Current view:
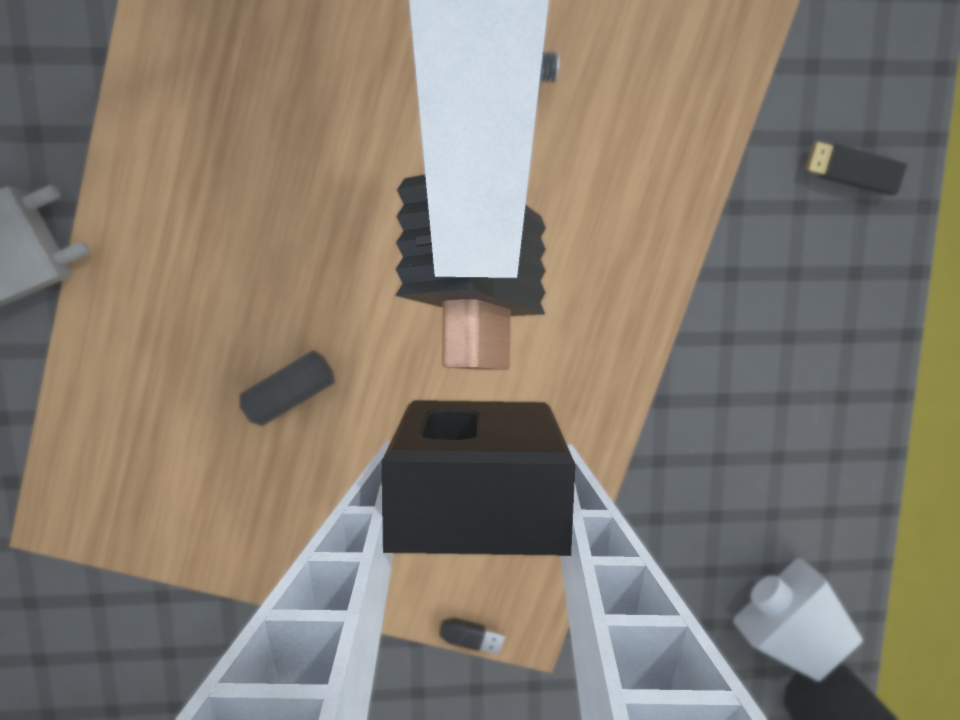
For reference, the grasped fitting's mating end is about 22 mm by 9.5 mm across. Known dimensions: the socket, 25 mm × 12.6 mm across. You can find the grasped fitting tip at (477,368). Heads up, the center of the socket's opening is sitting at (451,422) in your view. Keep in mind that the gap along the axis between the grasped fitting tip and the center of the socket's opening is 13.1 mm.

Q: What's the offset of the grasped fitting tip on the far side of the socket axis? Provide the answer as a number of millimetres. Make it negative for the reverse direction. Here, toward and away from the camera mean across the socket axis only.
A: +1.8

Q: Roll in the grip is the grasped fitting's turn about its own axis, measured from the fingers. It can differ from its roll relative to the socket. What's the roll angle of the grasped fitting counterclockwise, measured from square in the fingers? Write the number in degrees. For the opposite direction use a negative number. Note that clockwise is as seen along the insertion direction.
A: -27
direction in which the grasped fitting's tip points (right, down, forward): [-0.01, 1.00, -0.05]

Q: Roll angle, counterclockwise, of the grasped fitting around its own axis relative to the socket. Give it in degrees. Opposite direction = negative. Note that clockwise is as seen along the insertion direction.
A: -27
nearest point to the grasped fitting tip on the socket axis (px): (451,369)

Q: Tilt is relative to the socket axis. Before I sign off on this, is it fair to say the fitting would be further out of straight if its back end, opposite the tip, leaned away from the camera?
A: Yes

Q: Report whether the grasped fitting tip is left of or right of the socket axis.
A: right

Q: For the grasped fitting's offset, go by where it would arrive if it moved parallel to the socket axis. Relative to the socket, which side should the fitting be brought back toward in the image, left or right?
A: Left
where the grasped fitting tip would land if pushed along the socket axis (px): (476,420)
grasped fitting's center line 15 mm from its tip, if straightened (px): (478,306)
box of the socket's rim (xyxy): [422, 408, 477, 438]

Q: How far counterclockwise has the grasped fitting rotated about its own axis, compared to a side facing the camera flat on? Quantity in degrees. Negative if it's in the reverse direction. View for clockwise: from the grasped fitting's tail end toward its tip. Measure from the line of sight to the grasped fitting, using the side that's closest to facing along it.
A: -27
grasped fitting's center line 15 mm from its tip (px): (478,307)
